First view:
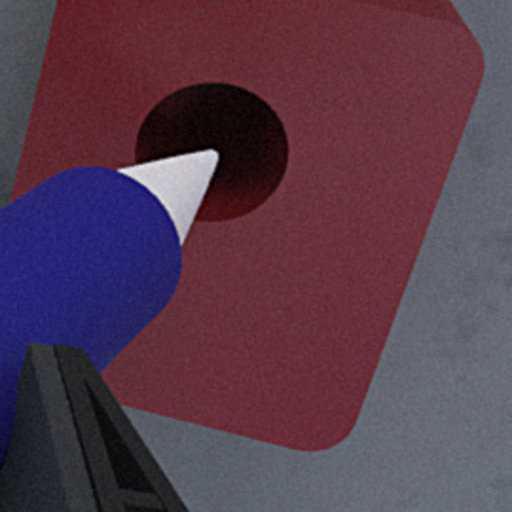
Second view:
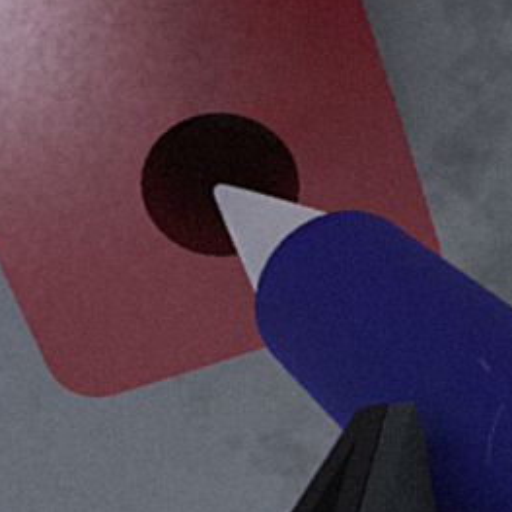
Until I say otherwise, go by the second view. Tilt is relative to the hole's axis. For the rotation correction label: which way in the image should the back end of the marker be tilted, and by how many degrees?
Left, 17°

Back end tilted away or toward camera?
toward

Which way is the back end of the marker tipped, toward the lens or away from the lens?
Toward the lens
